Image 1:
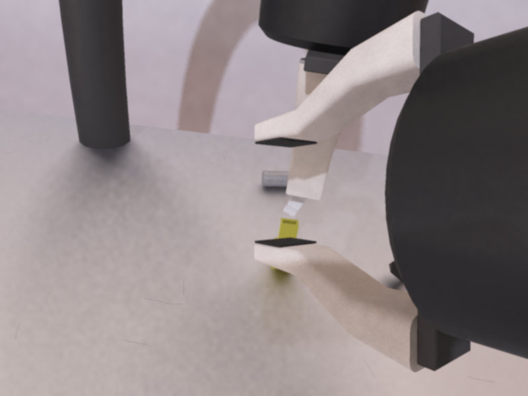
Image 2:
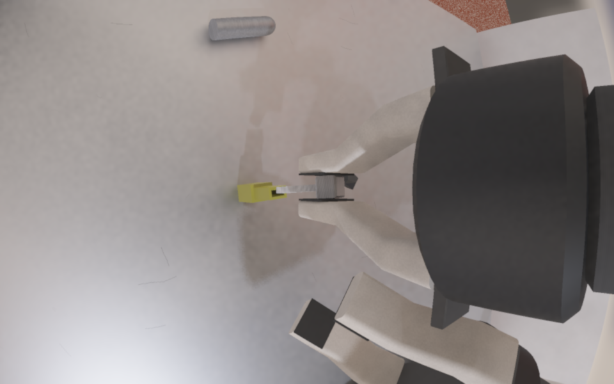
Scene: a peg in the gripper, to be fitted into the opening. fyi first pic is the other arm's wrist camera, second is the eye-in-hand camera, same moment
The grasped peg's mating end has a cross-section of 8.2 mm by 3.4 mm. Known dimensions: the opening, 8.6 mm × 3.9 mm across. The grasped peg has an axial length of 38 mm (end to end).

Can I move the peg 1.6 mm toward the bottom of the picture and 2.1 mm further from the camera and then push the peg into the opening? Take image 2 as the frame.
Not yet. Swing the peg's back end 4° toward the bottom of the picture and 22° nearer to the camera, pivoting on its tip. Twist it 7° anticlockwise, as seen from its back end. Then make that move, and guide it straight in.
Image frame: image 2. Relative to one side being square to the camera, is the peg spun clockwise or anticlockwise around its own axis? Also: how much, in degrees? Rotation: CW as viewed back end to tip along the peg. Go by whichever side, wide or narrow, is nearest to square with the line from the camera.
clockwise, 2°
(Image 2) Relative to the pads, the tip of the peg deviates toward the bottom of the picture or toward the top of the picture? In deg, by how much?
down, 3°
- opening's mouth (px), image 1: (289, 221)
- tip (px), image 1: (288, 213)
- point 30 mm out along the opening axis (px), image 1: (296, 183)
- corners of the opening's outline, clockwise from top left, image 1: (283, 219), (295, 221), (296, 224), (283, 222)
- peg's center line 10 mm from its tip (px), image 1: (295, 202)
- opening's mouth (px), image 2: (278, 192)
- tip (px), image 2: (280, 190)
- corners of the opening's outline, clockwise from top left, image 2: (271, 190), (283, 188), (284, 195), (272, 197)
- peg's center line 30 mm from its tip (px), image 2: (326, 187)
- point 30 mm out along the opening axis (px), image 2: (309, 193)
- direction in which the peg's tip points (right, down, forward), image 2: [-0.86, 0.05, 0.51]
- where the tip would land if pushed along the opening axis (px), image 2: (275, 190)
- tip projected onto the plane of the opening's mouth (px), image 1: (287, 220)
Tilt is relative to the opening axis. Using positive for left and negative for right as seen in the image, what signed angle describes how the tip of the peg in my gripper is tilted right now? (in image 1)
22°
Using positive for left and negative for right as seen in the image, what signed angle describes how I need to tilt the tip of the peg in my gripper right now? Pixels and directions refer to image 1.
-22°
